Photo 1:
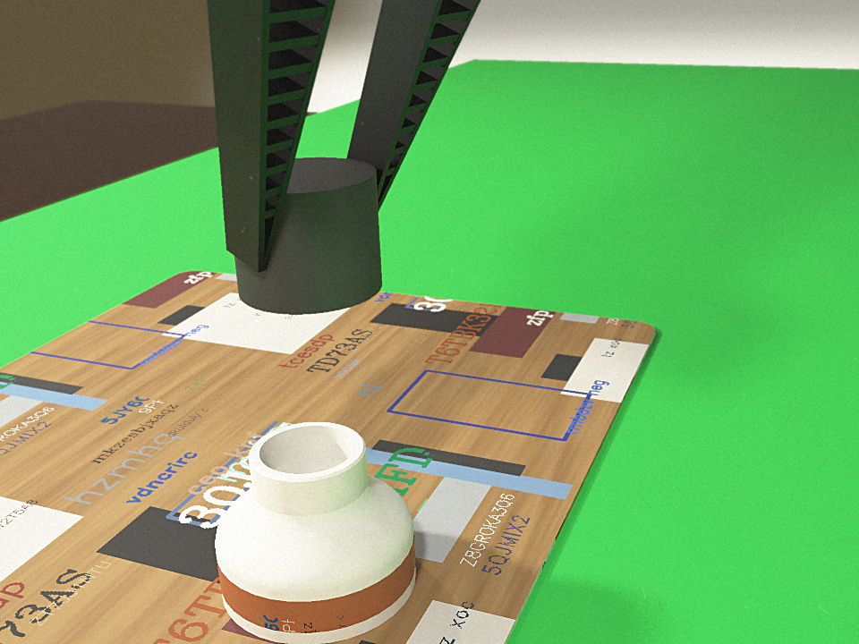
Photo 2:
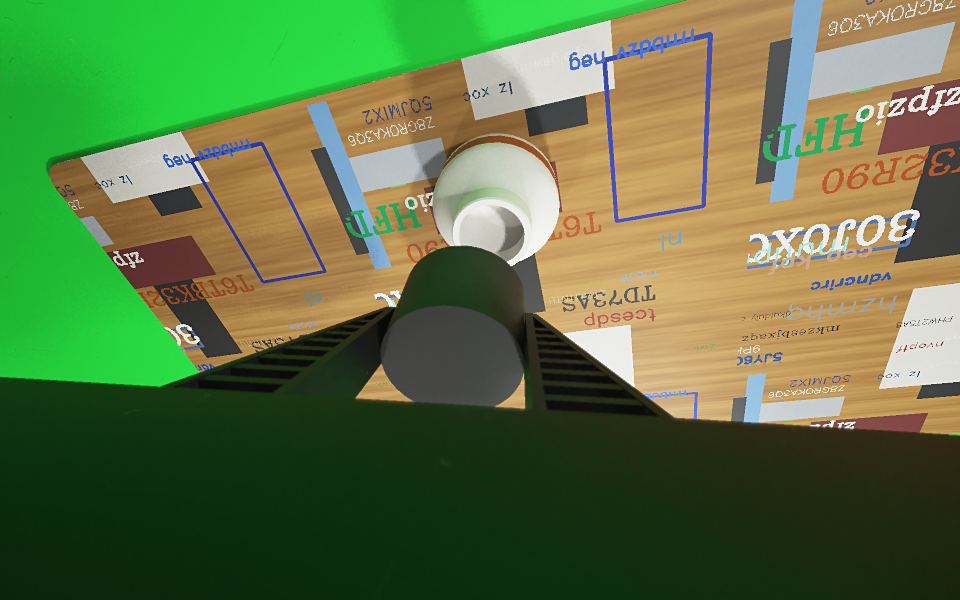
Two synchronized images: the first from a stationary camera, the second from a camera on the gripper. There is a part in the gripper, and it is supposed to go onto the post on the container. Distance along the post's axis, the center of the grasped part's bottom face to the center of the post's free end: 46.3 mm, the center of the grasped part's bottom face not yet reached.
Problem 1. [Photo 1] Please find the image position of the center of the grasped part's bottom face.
(311, 288)
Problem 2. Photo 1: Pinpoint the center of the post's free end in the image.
(307, 448)
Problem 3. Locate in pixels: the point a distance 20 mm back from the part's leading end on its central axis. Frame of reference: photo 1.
(304, 215)
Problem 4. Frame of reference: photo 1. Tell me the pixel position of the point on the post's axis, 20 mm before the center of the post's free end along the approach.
(301, 384)
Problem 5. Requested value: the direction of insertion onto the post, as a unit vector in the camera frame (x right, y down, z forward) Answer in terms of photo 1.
[0.03, 0.92, 0.38]
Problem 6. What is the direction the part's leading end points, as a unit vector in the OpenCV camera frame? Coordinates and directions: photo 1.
[0.03, 0.92, 0.38]
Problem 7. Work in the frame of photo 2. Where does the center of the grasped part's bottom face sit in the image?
(464, 297)
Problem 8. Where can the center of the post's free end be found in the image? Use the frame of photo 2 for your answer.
(491, 236)
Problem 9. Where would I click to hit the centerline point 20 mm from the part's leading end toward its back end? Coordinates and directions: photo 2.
(456, 338)
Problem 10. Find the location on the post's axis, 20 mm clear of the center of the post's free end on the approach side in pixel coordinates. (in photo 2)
(487, 261)
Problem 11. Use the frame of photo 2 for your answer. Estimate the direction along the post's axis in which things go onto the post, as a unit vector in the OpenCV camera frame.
[0.08, -0.57, 0.82]
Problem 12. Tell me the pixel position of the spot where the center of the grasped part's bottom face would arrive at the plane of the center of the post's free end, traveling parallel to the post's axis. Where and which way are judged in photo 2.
(477, 232)
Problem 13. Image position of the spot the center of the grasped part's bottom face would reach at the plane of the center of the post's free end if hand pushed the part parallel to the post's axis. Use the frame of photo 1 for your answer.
(324, 441)
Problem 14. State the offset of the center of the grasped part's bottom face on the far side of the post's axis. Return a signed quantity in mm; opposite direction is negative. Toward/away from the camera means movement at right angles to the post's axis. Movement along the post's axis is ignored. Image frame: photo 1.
3
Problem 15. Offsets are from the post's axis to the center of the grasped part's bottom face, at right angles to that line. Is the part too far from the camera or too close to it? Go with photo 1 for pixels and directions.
Too far from the camera, by 3 mm.
